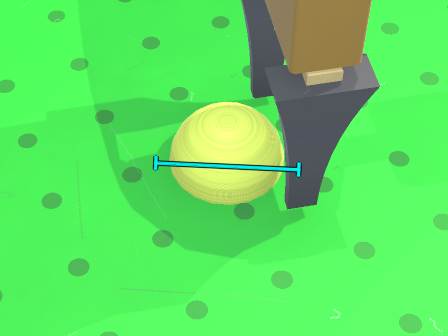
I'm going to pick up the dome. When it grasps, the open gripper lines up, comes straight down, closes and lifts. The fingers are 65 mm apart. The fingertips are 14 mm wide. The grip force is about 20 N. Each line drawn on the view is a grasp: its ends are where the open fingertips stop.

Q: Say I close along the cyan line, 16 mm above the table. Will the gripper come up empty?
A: Yes
